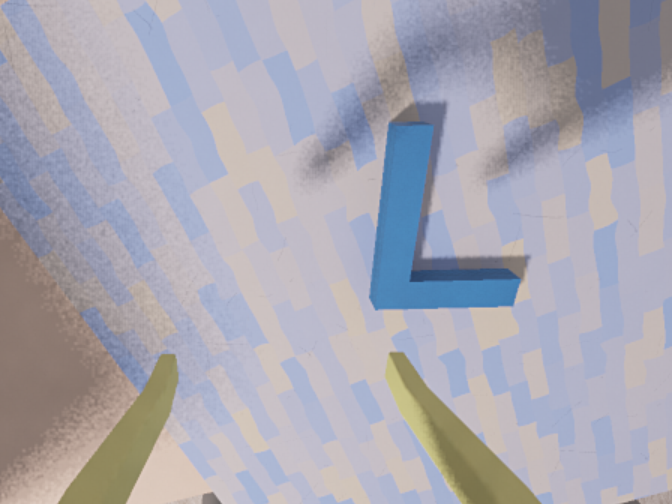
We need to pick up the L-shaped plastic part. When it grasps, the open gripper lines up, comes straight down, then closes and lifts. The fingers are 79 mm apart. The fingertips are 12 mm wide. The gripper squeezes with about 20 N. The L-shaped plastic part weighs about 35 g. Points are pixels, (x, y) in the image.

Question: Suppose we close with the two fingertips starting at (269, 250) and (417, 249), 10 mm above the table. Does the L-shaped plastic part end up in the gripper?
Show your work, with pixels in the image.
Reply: Way in: clear.
The fingers overlap it by 5 mm from their tips.
Width at the pads: 16 mm
Once gripped, the pads press on it head-on.
Weight: about 35 g
Center of mass: (421, 249), 15 mm horizontally from the middle of where it's gripped
The pads can hold that.
Answer: Yes.
